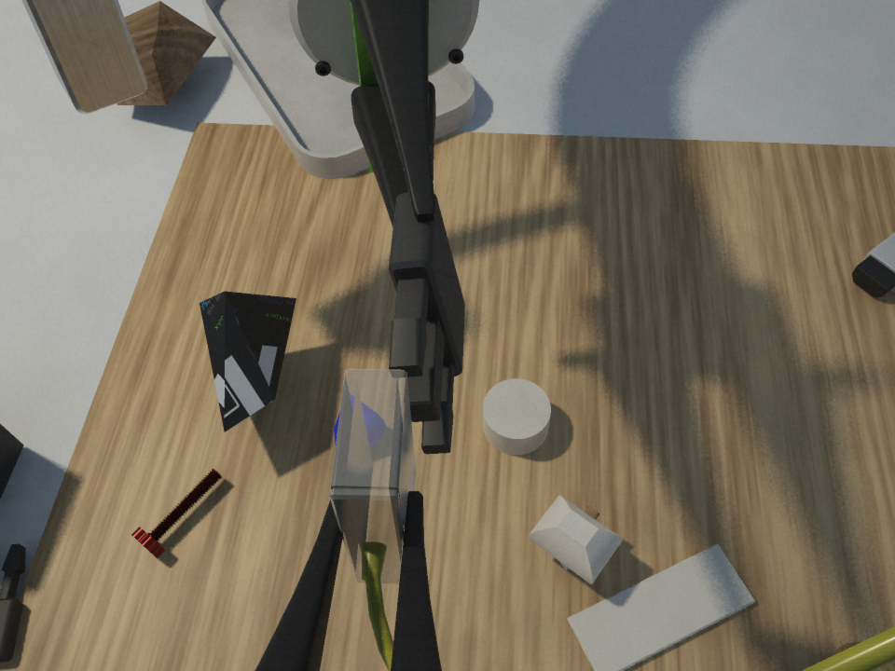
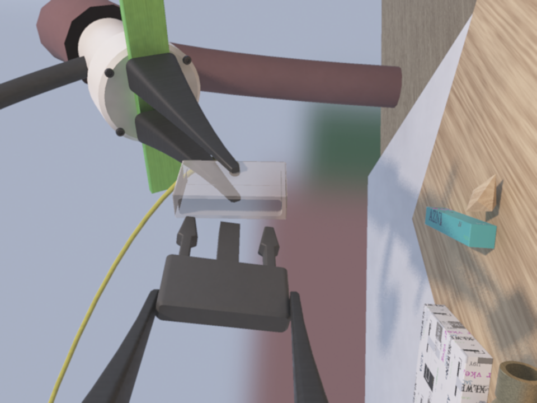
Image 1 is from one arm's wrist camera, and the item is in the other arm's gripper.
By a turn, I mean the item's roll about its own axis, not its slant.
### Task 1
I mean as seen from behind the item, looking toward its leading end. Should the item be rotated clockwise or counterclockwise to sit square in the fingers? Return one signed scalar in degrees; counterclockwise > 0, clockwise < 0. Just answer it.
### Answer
10
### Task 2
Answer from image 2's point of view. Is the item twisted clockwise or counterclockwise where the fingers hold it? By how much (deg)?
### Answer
10 degrees clockwise
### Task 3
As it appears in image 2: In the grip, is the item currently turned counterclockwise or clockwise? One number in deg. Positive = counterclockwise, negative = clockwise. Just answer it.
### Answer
-10
